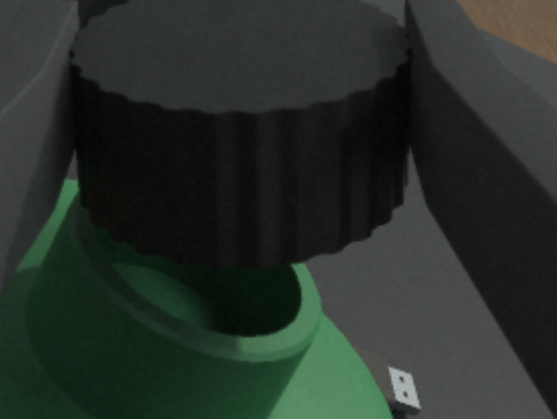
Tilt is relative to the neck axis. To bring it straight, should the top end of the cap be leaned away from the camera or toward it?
Lean it 6 degrees away from the camera.

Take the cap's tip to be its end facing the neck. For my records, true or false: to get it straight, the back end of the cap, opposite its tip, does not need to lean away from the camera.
False

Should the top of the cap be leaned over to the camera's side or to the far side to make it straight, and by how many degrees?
To the far side, 6 degrees.

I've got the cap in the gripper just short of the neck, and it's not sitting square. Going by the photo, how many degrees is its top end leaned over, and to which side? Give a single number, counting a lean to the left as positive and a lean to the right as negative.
25°

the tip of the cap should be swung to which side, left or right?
left

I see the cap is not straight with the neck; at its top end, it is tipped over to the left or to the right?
It is tipped to the left.

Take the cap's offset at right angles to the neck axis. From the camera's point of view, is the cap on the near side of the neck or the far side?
The near side.
